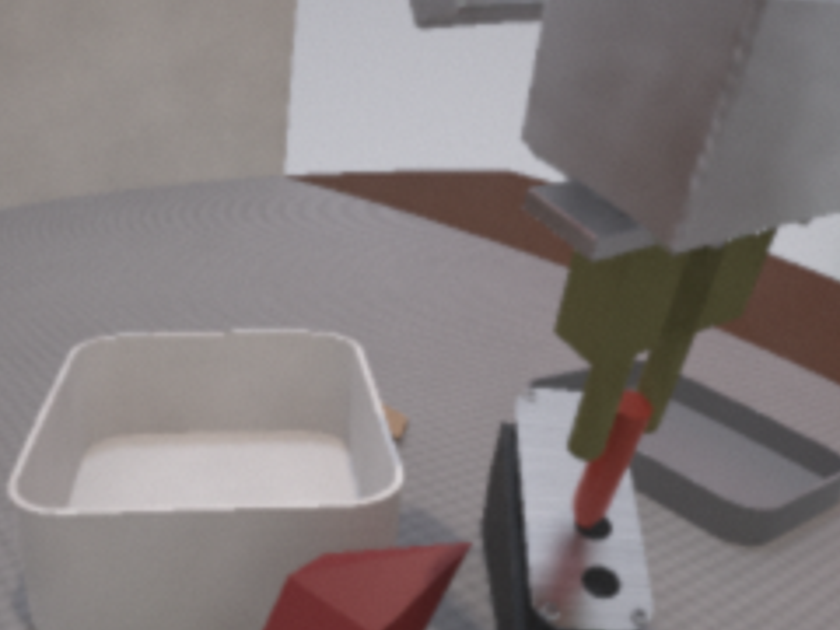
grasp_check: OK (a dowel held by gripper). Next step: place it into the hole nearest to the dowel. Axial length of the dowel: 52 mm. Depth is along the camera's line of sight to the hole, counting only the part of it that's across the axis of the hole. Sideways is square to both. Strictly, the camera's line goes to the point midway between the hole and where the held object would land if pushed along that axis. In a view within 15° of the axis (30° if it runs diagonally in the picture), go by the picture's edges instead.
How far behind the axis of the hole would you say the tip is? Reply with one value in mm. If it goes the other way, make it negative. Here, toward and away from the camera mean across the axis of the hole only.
-2
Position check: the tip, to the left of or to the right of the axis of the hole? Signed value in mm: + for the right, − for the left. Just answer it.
-4
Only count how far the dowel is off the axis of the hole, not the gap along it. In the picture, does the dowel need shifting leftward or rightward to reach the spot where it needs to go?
It needs shifting rightward.
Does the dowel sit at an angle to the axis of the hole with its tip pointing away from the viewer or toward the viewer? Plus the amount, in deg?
toward, 2.5 degrees
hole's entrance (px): (593,525)
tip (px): (583,519)
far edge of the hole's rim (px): (598,511)
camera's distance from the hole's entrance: 29.5 cm
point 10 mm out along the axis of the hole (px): (601,506)
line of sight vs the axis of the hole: 42.3 degrees
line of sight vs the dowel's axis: 44.9 degrees
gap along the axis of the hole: 3 mm
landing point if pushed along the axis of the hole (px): (581,525)
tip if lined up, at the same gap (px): (595,519)
